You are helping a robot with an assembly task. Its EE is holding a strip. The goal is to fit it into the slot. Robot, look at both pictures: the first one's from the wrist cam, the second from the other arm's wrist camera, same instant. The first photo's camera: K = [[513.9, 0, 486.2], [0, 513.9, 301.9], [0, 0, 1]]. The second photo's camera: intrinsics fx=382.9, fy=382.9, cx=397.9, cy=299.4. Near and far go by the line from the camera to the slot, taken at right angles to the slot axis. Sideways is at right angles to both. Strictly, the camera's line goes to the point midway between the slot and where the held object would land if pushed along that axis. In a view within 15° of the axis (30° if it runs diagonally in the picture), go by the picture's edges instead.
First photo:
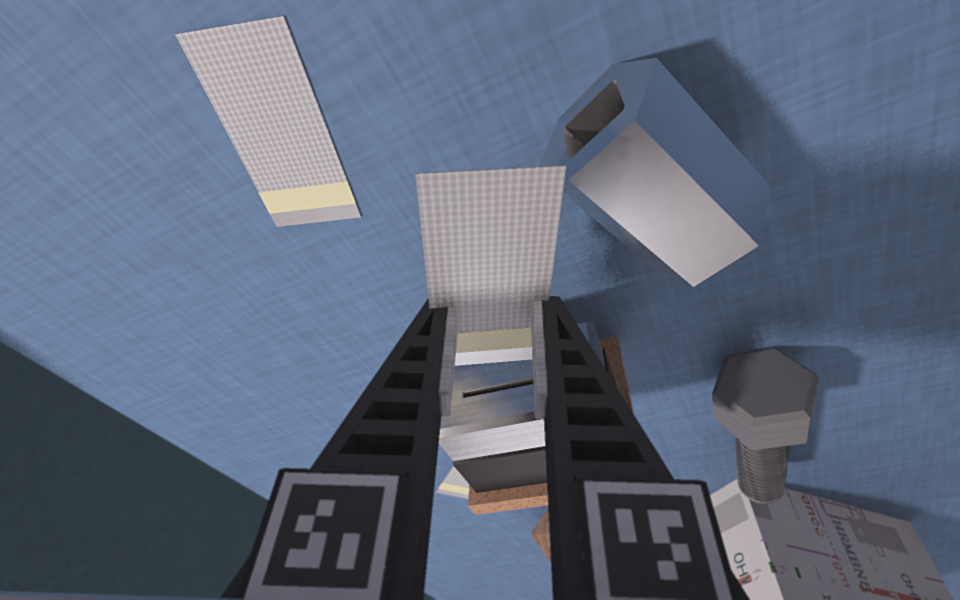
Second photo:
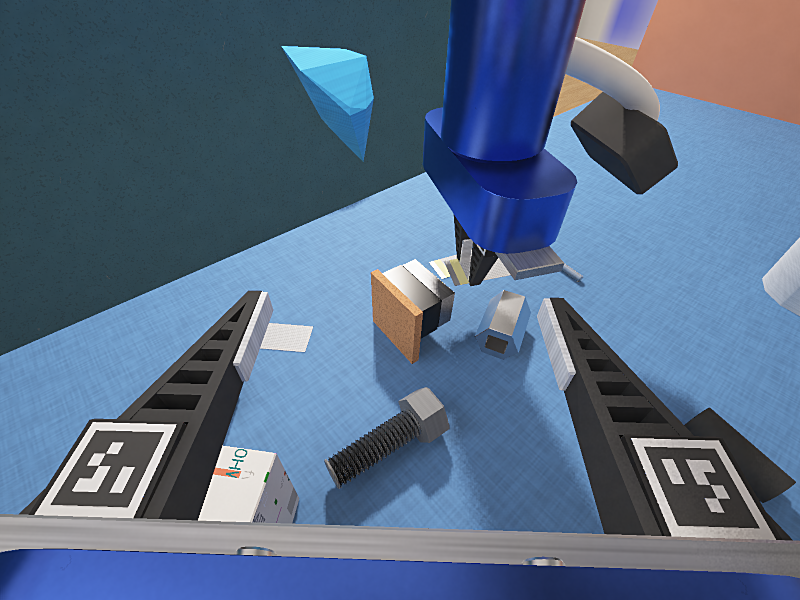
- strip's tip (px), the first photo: (489, 361)
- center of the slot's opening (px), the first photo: (510, 385)
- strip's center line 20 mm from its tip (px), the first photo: (489, 293)
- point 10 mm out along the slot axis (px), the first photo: (495, 358)
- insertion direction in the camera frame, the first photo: [0.36, 0.68, 0.64]
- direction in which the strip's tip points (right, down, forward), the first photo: [-0.01, 0.71, 0.71]
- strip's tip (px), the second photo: (449, 273)
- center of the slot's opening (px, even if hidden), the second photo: (433, 284)
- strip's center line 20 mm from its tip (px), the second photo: (476, 268)
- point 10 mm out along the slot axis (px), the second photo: (445, 278)
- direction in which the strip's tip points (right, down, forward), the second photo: [-0.97, 0.19, -0.18]
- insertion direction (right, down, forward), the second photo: [-0.81, 0.41, -0.42]
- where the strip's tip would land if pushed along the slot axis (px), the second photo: (433, 280)
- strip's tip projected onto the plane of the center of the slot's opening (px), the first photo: (509, 396)
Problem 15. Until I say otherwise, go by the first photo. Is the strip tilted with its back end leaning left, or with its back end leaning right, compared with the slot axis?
right
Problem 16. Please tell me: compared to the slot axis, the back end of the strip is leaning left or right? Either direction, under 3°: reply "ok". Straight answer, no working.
right
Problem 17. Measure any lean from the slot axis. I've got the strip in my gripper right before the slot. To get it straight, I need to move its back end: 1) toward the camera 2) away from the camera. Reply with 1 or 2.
2
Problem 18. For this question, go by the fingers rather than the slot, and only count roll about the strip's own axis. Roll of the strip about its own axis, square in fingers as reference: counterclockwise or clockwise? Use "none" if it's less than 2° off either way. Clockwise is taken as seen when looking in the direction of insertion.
counterclockwise
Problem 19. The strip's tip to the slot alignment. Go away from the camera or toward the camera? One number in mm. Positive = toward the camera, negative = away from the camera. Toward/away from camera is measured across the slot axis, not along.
-3
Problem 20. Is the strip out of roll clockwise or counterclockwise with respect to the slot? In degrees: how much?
8° counterclockwise
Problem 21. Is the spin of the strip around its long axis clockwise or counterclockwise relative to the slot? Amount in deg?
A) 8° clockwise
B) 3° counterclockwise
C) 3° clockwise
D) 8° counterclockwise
D
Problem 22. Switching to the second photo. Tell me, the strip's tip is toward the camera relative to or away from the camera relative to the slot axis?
toward
